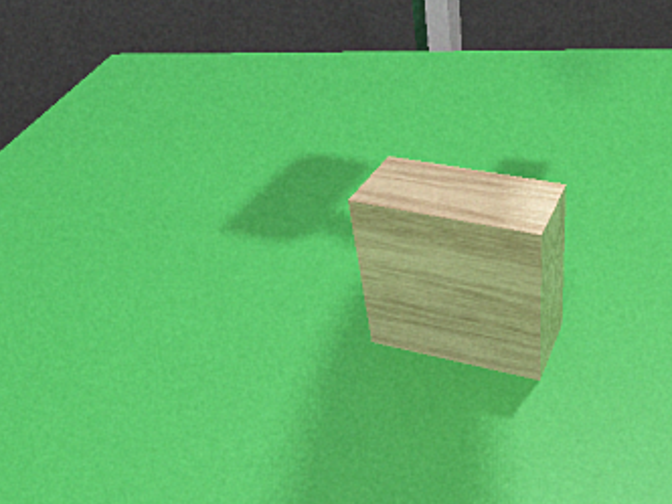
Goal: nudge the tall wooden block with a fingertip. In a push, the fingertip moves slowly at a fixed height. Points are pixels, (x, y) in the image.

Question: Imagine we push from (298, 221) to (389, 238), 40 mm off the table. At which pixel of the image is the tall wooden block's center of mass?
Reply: (463, 267)

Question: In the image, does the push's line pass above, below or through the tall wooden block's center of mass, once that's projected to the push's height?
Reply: Through it

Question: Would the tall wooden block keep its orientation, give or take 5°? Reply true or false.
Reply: true
